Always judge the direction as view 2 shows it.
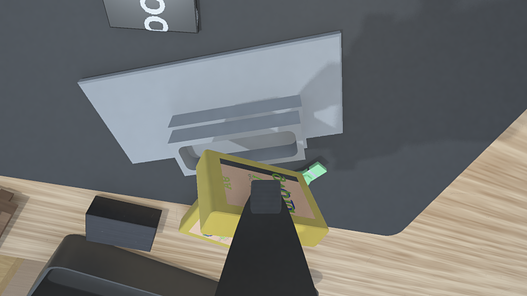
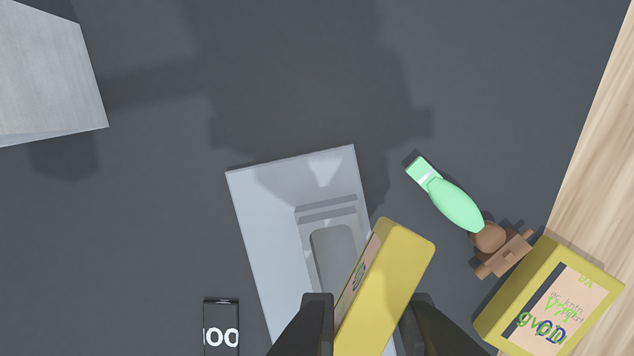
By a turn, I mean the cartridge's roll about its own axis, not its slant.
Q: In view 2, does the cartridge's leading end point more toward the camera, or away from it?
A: Away
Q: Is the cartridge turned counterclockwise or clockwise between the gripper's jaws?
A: Clockwise
